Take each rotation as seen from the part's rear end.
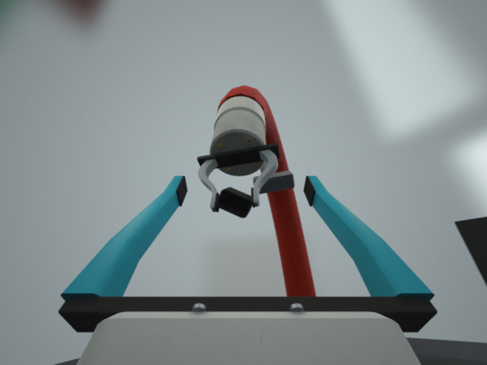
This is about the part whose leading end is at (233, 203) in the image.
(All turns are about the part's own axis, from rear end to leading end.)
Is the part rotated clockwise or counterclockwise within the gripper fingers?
counterclockwise
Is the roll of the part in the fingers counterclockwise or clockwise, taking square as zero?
counterclockwise
